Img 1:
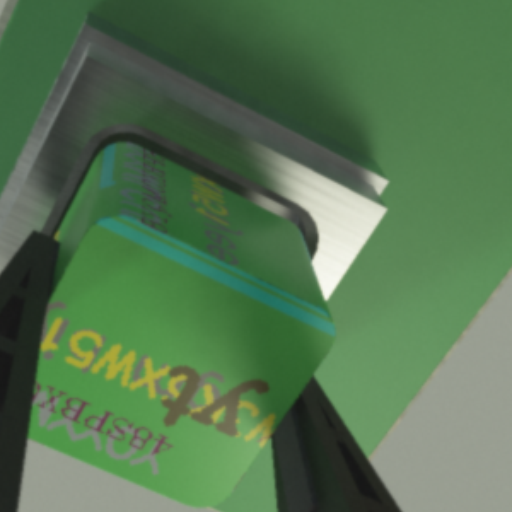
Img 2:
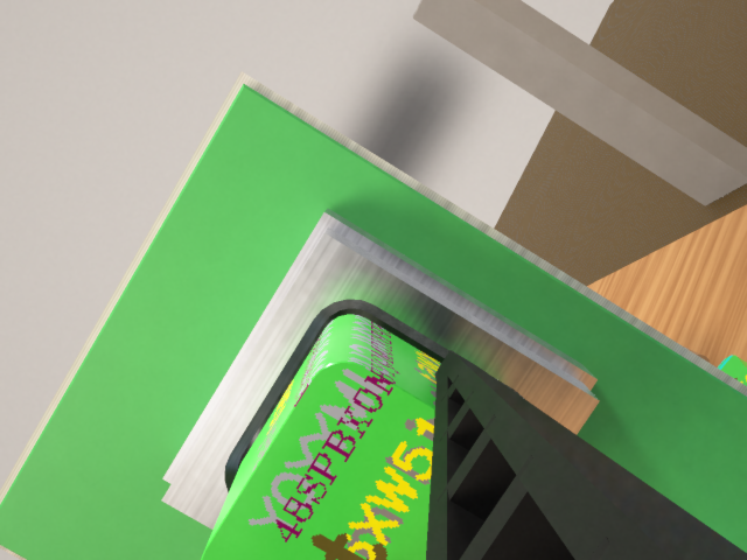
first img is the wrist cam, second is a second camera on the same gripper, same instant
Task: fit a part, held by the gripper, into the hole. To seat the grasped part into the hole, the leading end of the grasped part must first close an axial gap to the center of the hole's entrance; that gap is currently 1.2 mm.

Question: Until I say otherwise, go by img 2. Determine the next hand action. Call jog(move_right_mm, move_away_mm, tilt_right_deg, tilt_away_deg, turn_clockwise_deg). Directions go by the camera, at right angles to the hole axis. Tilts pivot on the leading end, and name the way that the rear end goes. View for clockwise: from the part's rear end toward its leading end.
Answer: jog(0.1, 0.2, 0, 0, 0)
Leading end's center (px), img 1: x=160, y=277
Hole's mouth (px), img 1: x=161, y=273
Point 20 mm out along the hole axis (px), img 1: x=162, y=328
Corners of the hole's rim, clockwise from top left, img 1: x=109, y=123, x=320, y=228, x=206, y=404, x=9, y=316
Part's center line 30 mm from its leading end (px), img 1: x=162, y=365
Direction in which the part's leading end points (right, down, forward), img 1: [0.01, -0.43, 0.90]
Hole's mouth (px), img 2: x=378, y=451
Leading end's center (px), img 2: x=377, y=452
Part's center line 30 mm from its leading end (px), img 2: x=379, y=530
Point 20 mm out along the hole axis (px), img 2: x=379, y=498
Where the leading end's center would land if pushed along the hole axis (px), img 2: x=377, y=450
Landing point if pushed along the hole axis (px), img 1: x=160, y=274
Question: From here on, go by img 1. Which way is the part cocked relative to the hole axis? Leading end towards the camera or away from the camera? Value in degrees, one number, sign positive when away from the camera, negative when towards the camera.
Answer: 0
